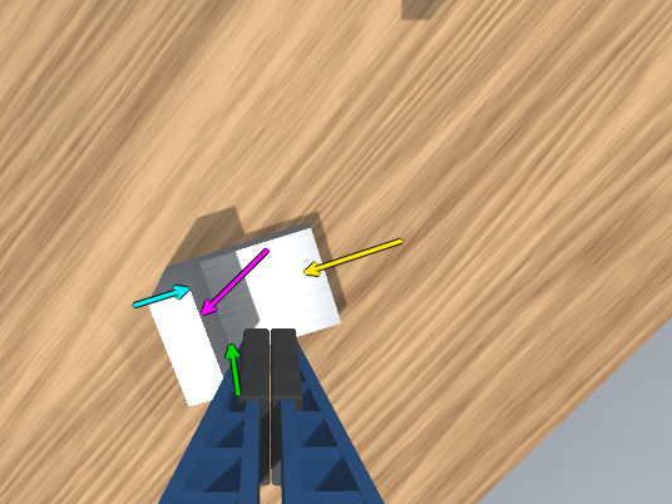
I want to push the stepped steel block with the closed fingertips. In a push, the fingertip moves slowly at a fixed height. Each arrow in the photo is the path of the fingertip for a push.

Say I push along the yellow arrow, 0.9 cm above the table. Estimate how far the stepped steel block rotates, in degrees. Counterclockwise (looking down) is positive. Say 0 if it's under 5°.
0
